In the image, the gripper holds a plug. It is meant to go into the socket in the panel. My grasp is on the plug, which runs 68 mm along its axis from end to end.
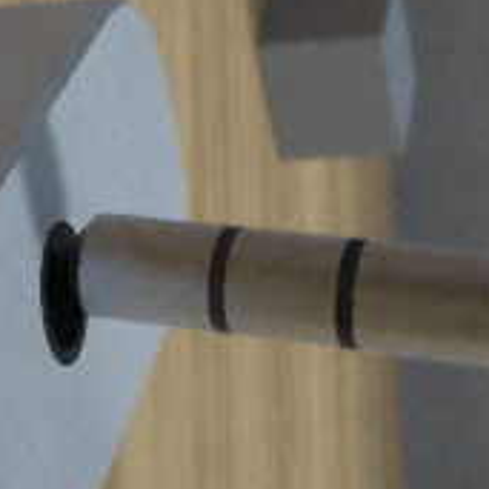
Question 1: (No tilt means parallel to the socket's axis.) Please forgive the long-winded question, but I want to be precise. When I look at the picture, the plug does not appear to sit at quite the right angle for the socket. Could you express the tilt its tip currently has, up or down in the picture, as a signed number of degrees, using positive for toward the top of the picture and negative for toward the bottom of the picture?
+8°
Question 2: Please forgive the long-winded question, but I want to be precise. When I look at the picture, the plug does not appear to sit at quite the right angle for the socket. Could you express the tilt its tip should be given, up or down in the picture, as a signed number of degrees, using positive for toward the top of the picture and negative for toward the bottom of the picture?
-8°
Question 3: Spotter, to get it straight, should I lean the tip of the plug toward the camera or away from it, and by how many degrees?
Toward the camera, 3°
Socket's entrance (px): (64, 292)
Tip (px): (83, 262)
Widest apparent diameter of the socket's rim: 114 px
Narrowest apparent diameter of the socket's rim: 37 px
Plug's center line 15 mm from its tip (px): (323, 290)
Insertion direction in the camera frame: [-0.94, 0.09, 0.33]
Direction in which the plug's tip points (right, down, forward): [-0.92, -0.05, 0.39]
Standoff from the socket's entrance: 0.1 cm
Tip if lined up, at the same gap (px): (85, 292)
